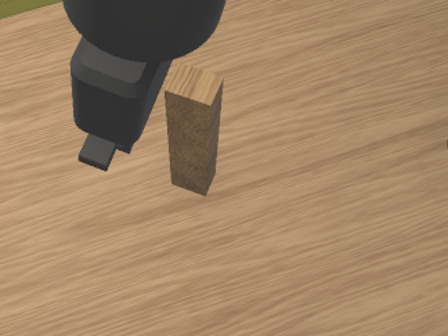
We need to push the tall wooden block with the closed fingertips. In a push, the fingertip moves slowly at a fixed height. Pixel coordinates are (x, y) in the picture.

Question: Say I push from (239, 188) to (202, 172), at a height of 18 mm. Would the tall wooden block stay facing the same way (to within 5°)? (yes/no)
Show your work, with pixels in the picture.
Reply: In the picture, it goes mostly left.
The center of mass is at (193, 138). Projected to the push's height, it's at (193, 168).
The push's line passes through the center of mass.
Pushing left, through the center of mass, slides it with almost no turn.
Answer: yes
